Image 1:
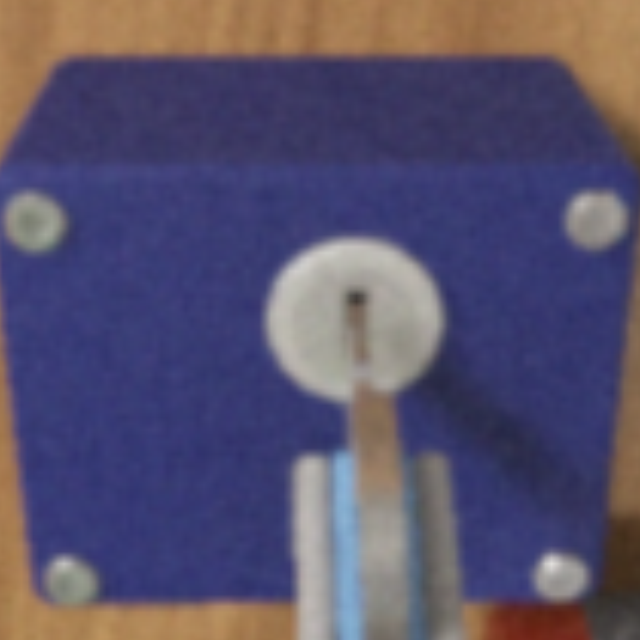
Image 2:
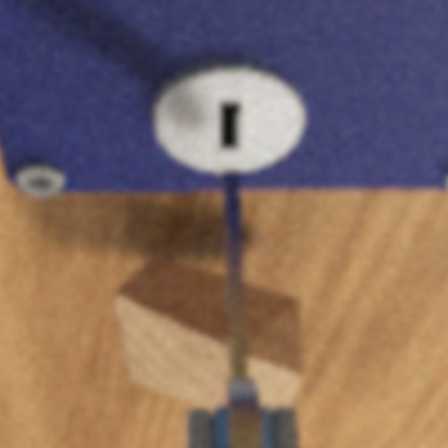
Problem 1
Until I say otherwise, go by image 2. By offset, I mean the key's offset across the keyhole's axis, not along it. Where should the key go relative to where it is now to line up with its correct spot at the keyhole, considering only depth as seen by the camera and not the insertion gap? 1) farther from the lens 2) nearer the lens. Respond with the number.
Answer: 2
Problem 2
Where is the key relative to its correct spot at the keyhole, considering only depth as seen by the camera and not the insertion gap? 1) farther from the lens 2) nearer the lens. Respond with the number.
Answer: 1
